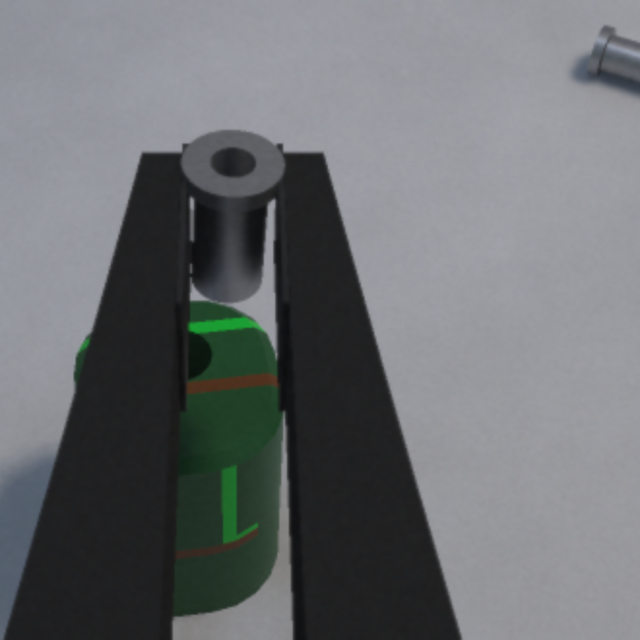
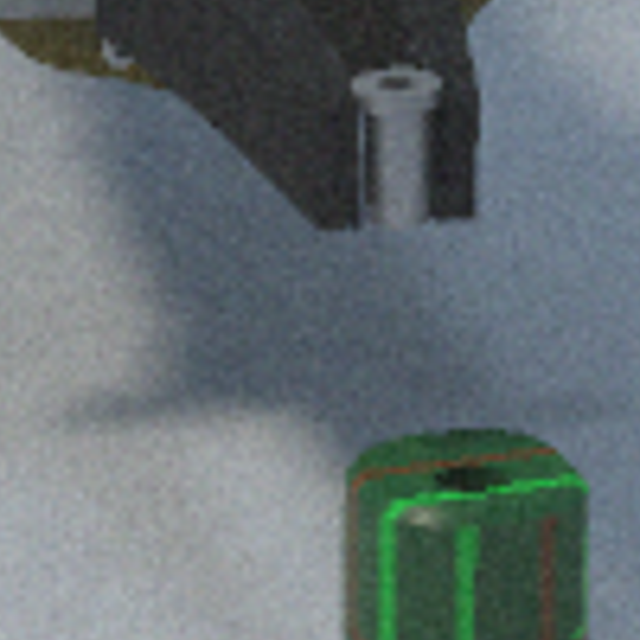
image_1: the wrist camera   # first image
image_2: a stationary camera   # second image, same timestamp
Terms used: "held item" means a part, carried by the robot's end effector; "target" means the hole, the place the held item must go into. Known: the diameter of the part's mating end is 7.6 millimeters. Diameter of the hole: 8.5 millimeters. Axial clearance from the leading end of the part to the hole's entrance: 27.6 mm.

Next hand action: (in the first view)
Swing the part's top 2° left, pivoting on its lower end. Shift the part 5.8 mm left and 12.3 mm to the far side. Then guide it straight in.
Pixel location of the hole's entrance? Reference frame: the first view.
(178, 355)
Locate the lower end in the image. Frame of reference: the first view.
(226, 277)
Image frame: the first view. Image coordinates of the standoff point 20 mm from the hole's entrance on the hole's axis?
(174, 246)
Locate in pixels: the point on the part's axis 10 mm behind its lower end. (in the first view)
(230, 208)
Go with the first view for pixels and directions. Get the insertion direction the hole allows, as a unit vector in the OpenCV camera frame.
[0.00, 0.73, 0.68]
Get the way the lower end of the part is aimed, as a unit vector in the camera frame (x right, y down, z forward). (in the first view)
[-0.04, 0.75, 0.66]
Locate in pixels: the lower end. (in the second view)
(400, 217)
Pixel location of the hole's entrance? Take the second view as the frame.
(472, 478)
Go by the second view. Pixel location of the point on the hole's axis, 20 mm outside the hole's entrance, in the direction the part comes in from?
(474, 311)
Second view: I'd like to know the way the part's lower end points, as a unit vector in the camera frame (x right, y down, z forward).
[0.00, 0.97, 0.26]
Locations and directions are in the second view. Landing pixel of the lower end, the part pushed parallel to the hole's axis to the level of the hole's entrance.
(398, 445)
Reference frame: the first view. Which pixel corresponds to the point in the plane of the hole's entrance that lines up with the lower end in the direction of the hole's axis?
(227, 432)
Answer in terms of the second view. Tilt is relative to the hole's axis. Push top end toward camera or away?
away
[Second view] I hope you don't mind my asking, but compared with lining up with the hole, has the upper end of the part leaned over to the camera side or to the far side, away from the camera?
Camera side
